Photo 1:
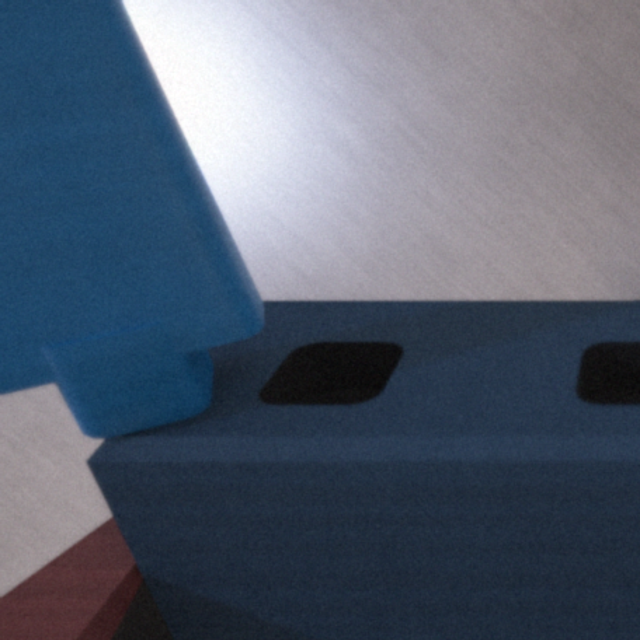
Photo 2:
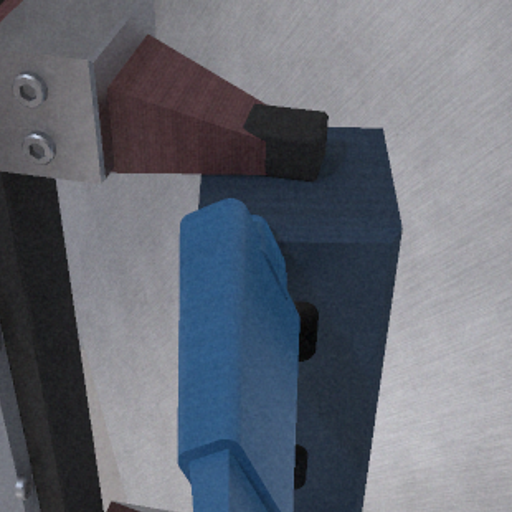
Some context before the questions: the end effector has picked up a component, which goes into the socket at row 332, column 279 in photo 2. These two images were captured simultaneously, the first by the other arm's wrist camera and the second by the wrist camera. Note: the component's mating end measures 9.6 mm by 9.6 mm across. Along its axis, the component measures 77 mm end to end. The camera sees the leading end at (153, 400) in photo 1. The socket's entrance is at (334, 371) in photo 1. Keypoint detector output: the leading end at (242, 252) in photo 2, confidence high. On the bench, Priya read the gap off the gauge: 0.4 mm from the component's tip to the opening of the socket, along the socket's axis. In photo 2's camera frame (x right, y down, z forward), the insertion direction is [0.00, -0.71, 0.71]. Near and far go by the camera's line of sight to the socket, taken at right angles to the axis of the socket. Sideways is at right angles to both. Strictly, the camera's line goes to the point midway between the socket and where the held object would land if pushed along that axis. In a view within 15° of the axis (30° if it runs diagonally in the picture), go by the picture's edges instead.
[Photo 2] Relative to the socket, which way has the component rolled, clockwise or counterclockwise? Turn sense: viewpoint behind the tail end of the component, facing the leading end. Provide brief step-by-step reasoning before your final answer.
Across its leading end, its midline runs from (211, 264) to (274, 240)
Matched to the socket, that would run from (207, 251) to (276, 252)
So it's rolled about 25° counterclockwise
=> counterclockwise
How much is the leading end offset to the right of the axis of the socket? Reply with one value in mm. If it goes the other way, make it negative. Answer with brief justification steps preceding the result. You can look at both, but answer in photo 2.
Leading end at (242, 252), socket at (279, 332)
Gap along the axis ≈ 0.4 mm
Pushed straight in, it lands at (242, 250)
Its miss has a component of 36.2 px left
Scale that way ≈ 7.3 px/mm
Offset = 36.2 / 7.3 = 5.0 mm
=> -5.0
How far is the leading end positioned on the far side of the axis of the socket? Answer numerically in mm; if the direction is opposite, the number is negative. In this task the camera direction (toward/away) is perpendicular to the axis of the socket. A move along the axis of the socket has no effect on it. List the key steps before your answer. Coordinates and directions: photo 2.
Photo 2: leading end at (242, 252), socket at (279, 332)
Photo 1: leading end at (153, 400), socket at (334, 371)
Let g be the gap along the axis, d the offset away from photo 2's camera, and s the offset to the right in photo 2
s ≈ -5.0 mm
In photo 2 it looks -10.6 mm out along the axis: 0.62 g + 0.79 d + 0.02 s = -10.6
In photo 1 it looks 1.0 mm out along the axis: 0.87 g - 0.21 d + 0.44 s = 1.0
Solving: g = 0.4 mm, d = -13.6 mm
=> -13.6
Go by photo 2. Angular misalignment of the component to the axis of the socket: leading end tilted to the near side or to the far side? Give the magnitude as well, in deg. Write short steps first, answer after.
If it were straight, the component would be seen about 33° from end-on
It's seen about 31° from end-on
Its tail end leans 33 - 31 = 2° to the near side, so its leading end points to the far side
=> 2 degrees to the far side
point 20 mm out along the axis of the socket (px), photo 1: (276, 154)
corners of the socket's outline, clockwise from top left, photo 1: (297, 342), (410, 341), (375, 405), (248, 405)
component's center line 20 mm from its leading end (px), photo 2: (240, 341)
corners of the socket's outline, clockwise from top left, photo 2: (240, 300), (319, 301), (315, 362), (240, 361)
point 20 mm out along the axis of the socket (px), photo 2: (281, 429)
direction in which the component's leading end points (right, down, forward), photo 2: [0.00, -0.67, 0.74]
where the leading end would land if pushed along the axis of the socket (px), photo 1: (155, 404)
